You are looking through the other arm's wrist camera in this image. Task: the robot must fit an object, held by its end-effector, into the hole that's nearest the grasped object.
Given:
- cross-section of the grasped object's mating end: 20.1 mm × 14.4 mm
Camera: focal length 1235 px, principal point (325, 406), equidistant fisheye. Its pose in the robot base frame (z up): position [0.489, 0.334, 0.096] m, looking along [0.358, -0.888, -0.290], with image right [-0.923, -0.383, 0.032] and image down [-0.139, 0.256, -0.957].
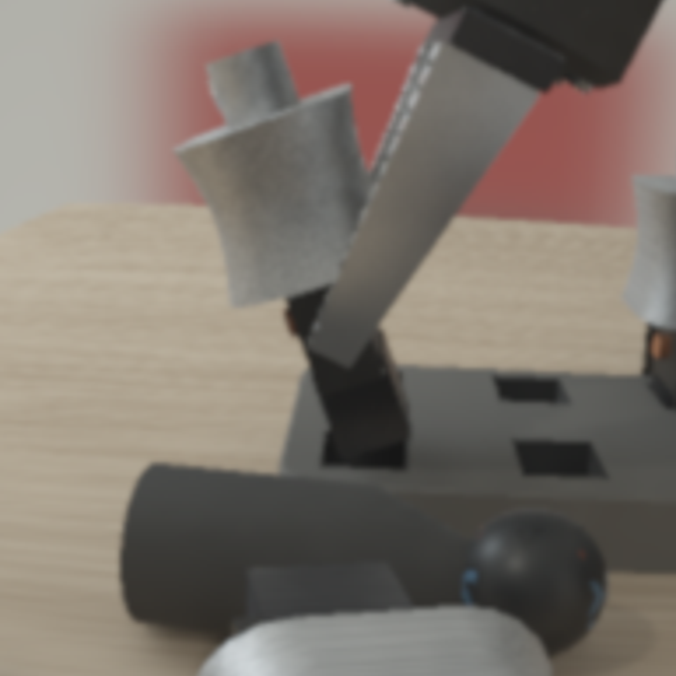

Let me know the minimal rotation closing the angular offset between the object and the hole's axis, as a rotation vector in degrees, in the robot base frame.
[8, -20, 0]
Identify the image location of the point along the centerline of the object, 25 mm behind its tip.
(336, 316)
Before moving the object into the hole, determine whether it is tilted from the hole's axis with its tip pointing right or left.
right
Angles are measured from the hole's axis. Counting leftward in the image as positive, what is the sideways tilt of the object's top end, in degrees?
21°
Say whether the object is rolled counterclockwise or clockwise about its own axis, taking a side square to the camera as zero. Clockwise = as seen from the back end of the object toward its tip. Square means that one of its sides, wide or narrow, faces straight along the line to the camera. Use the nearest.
clockwise
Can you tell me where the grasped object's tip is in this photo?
(377, 433)
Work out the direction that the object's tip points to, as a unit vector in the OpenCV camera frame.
[0.33, 0.91, 0.27]
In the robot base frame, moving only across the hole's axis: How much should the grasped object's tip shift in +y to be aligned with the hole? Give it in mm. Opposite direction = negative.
-1.7
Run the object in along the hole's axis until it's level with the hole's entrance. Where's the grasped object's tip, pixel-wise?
(376, 454)
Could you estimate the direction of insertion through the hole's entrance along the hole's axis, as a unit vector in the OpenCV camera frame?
[-0.03, 0.96, 0.29]
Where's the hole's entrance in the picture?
(365, 449)
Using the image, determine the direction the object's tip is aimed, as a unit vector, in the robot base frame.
[-0.33, -0.13, -0.93]
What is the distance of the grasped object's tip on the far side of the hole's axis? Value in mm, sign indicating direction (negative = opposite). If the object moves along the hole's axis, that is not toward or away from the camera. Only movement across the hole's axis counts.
-2.6
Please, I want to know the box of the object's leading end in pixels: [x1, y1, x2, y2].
[343, 408, 411, 460]
